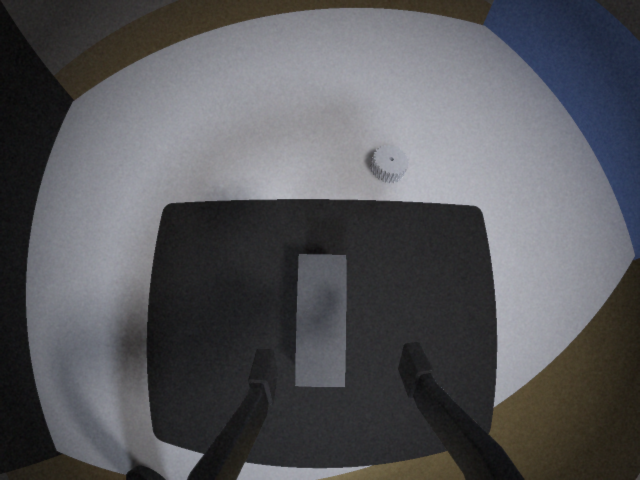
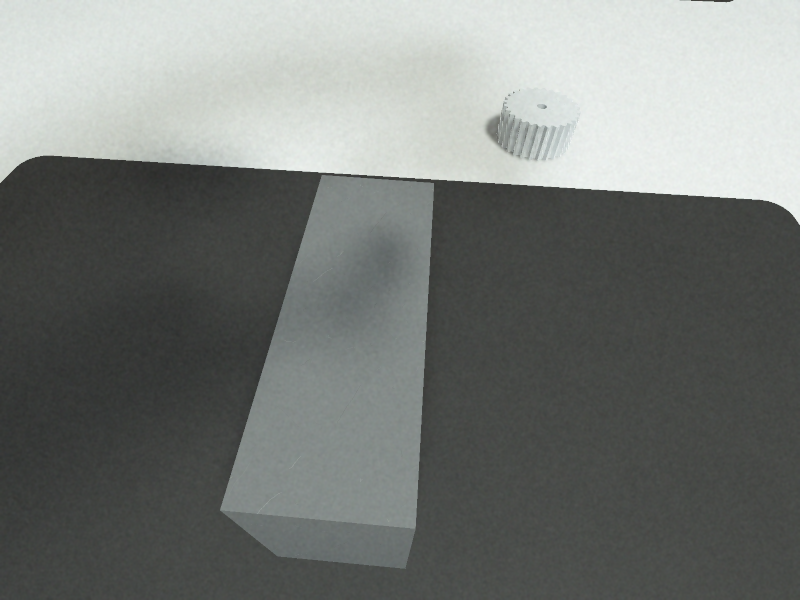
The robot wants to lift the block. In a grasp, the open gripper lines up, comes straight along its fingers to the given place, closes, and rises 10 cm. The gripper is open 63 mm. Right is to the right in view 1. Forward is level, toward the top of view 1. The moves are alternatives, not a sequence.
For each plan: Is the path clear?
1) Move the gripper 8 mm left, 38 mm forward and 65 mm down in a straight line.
Yes
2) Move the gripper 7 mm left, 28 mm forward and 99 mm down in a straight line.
Yes
